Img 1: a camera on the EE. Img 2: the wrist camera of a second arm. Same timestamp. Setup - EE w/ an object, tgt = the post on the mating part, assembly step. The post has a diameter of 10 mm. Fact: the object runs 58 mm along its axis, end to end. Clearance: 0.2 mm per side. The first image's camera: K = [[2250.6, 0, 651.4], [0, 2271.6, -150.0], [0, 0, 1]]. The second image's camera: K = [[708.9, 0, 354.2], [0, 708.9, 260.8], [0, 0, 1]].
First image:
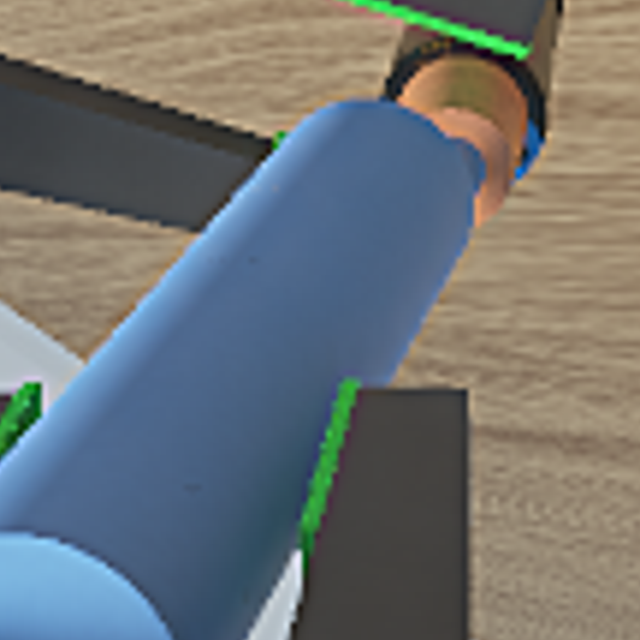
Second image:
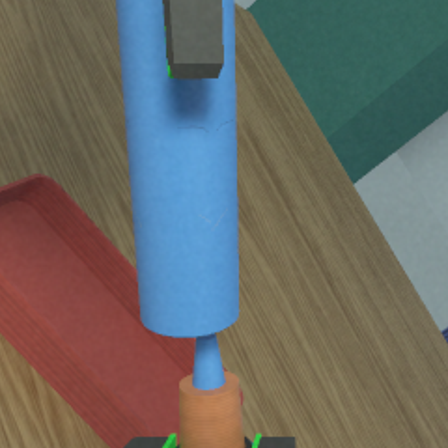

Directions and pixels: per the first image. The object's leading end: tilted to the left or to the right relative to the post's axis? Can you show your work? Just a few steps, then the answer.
Leading end at (373, 197)
50 mm back along its center line: (94, 592)
If it were straight, that would be at (247, 593)
The difference has a component of 149.1 px to the left
At about 23.08 px/mm, that's 149.1 / 23.08 = 6.5 mm
Its back end leans asin(6.5 / 50) = 7° that way, so its leading end points to the right
So: Right
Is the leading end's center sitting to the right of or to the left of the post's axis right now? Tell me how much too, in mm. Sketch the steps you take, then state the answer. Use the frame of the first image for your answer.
Leading end at (373, 197), post at (442, 207)
Gap along the axis ≈ 5.1 mm
Pushed straight on, it lands at (381, 171)
Its miss has a component of 67.7 px to the left
Scale that way ≈ 14.82 px/mm
Offset = 67.7 / 14.82 = 4.6 mm
So: Left, 4.6 mm
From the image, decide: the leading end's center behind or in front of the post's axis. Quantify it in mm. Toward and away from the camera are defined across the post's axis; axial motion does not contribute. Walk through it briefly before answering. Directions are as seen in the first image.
The first image: leading end at (373, 197), post at (442, 207)
The second image: leading end at (190, 315), post at (206, 336)
Let g be the gap along the axis, d the offset away from the first image's camera, and s the offset to the right in the first image
s ≈ -4.6 mm
In the first image it looks 0.4 mm out along the axis: 0.35 g + 0.94 d + 0.04 s = 0.4
In the second image it looks 3.1 mm out along the axis: 0.93 g - 0.05 d + 0.36 s = 3.1
Solving: g = 5.0 mm, d = -1.3 mm
So: In front, 1.3 mm
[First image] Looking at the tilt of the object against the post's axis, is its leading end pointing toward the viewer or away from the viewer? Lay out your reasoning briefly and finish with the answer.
If it were straight, the object would be seen about 21° from end-on
It's seen about 24° from end-on
Its back end leans 24 - 21 = 3° away from the viewer, so its leading end points toward the viewer
So: Toward
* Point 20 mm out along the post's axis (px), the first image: (415, 325)
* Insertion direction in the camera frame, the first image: [-0.01, -0.19, 0.98]
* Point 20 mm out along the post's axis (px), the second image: (197, 205)
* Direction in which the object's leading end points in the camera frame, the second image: [-0.05, 0.92, 0.39]
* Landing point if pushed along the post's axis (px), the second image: (192, 348)
